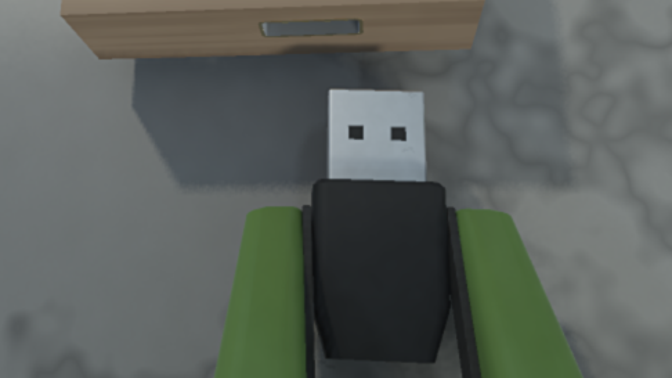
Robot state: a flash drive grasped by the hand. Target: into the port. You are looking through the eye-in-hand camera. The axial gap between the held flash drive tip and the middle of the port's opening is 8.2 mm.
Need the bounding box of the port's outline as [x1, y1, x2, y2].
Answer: [261, 19, 359, 36]

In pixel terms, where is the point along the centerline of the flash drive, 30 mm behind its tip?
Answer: (378,340)

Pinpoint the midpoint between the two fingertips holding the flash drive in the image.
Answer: (376,216)

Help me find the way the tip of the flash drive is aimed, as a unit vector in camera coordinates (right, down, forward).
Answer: [0.04, -0.93, 0.36]

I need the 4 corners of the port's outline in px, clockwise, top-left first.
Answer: (261,22), (359,19), (359,33), (265,36)

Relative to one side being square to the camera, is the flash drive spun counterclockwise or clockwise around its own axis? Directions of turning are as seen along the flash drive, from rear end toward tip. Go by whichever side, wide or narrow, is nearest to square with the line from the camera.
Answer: Clockwise

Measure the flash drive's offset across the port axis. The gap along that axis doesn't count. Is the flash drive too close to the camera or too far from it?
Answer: Too far

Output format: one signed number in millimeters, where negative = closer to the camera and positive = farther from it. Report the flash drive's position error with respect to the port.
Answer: 3

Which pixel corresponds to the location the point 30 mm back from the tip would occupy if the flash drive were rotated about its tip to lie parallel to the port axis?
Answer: (383,340)

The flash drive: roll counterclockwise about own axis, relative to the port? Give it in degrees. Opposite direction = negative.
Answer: -6

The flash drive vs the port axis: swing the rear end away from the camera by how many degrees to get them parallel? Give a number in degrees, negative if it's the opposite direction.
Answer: 0

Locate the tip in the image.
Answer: (374,94)

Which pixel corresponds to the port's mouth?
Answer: (311,28)

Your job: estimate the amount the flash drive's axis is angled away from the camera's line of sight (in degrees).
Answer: 74°

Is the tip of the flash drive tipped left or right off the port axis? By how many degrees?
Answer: Right, 1°

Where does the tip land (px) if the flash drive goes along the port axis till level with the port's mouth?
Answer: (372,34)
